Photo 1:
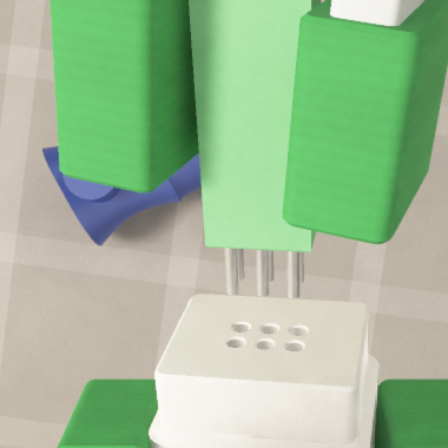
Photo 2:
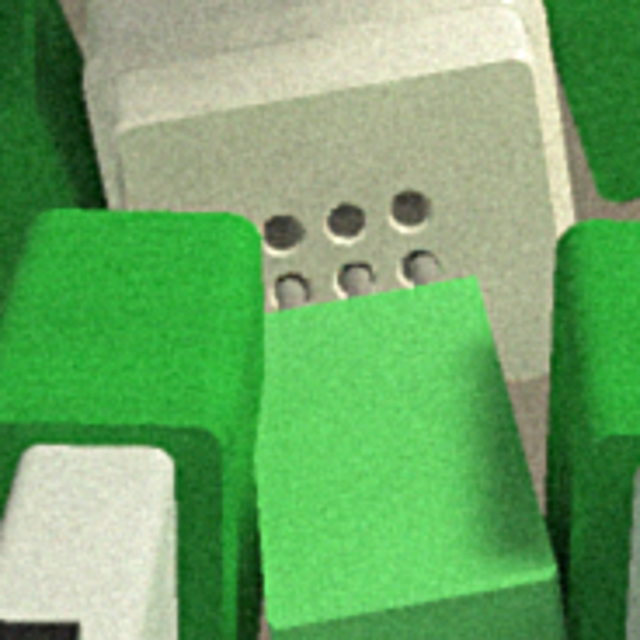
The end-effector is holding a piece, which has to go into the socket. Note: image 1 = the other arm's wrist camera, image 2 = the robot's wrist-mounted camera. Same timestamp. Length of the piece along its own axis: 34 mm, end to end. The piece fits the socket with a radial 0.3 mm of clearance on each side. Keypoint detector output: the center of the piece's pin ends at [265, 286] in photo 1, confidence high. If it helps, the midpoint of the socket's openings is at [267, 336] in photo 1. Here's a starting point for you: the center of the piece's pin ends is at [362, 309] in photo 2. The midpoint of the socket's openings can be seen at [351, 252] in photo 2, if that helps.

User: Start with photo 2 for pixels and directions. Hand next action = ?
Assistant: It's lined up and straight, so slide it straight in.

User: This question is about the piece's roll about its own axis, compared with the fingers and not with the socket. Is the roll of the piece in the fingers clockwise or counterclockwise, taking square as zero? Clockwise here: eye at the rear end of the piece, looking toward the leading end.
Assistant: counterclockwise
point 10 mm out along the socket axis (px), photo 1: [264, 260]
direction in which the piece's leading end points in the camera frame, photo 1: [0.02, 0.84, 0.54]
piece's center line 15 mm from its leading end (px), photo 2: [386, 449]
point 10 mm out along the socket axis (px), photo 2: [366, 334]
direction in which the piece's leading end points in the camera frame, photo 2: [-0.09, -0.36, 0.93]
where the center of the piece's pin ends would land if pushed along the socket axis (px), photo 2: [352, 256]
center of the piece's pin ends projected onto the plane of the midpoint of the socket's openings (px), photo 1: [267, 335]

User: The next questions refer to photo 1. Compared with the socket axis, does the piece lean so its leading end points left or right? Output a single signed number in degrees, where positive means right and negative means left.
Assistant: 0

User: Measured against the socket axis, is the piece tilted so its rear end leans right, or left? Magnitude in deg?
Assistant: 0°

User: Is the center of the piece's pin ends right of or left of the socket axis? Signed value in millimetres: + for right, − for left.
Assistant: 0
